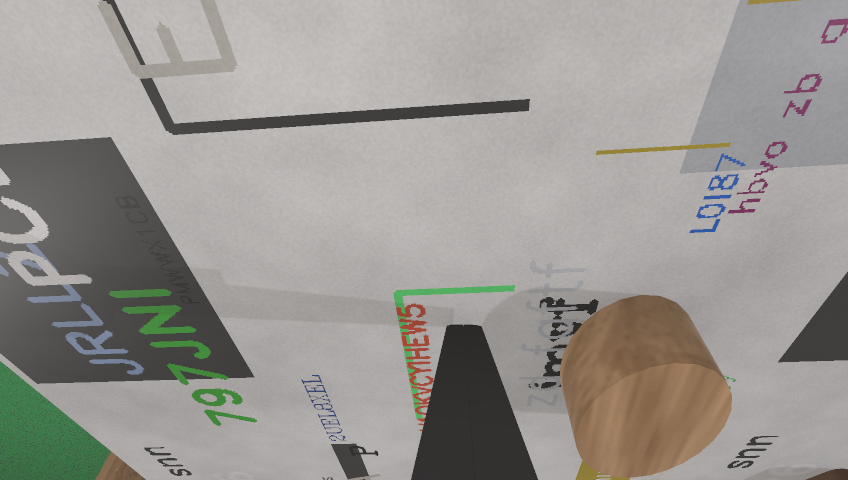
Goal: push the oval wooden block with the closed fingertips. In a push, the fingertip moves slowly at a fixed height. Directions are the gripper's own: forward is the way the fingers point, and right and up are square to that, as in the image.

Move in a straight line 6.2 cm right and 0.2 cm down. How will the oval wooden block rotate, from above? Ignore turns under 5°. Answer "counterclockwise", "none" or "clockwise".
clockwise

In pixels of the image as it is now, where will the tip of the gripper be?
(670, 340)

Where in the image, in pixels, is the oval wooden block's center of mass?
(635, 395)

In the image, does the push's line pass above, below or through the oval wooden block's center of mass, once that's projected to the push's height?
Above it
